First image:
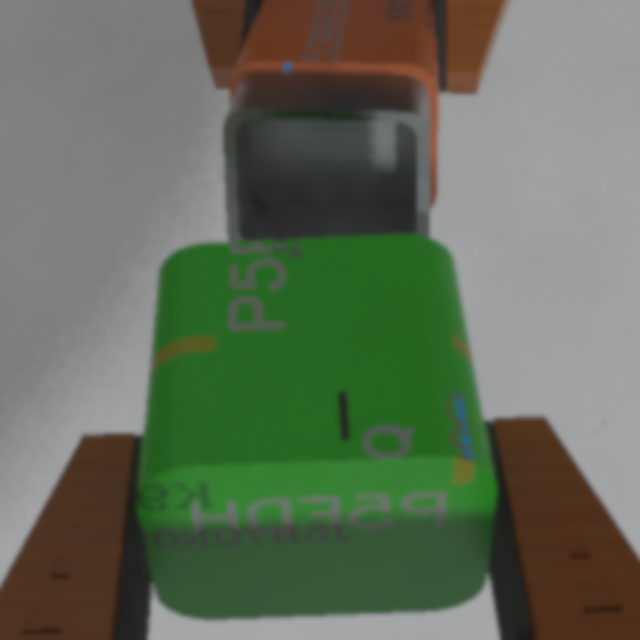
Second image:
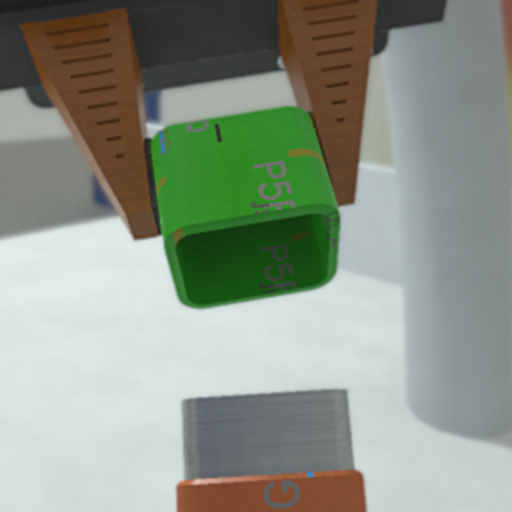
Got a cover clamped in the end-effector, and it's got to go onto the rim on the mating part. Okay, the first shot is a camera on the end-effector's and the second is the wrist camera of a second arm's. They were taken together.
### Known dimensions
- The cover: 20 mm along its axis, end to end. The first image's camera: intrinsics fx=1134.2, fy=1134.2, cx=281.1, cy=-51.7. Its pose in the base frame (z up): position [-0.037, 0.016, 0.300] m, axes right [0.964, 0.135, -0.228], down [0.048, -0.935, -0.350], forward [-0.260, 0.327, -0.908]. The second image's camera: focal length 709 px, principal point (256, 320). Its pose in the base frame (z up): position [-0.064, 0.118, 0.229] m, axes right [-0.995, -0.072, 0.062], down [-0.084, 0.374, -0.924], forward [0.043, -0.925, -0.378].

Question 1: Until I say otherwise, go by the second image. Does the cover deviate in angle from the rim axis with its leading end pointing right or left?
Right

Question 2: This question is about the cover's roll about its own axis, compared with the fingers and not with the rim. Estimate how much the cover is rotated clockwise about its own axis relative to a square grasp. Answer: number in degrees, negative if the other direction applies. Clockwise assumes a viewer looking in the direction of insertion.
0

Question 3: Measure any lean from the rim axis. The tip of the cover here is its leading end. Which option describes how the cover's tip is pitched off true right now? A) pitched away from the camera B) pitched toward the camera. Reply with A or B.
B

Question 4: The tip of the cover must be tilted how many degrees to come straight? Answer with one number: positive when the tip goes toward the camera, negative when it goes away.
-18°

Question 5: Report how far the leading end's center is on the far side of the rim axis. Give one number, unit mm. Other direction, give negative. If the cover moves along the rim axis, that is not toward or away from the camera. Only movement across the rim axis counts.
1.9

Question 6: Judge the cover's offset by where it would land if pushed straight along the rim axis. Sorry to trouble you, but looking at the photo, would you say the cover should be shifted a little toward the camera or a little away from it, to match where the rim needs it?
toward

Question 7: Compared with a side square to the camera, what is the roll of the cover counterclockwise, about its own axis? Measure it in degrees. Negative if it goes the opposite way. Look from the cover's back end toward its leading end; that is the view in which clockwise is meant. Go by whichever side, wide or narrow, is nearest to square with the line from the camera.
4
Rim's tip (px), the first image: (326, 186)
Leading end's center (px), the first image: (308, 317)
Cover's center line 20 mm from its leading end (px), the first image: (318, 541)
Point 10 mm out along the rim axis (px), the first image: (318, 234)
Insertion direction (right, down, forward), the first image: [0.11, -0.27, 0.96]
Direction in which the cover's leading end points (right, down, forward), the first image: [-0.02, -0.55, 0.83]
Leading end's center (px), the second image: (255, 262)
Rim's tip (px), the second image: (264, 401)
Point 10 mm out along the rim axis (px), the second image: (260, 331)
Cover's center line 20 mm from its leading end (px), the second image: (235, 165)
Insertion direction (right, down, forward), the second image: [0.06, 0.97, -0.24]
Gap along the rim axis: 21.0 mm
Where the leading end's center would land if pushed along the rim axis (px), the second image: (264, 403)
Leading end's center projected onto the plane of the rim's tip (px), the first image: (326, 202)

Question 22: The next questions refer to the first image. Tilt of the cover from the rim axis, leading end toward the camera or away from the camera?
Toward

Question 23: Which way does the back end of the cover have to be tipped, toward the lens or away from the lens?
Toward the lens
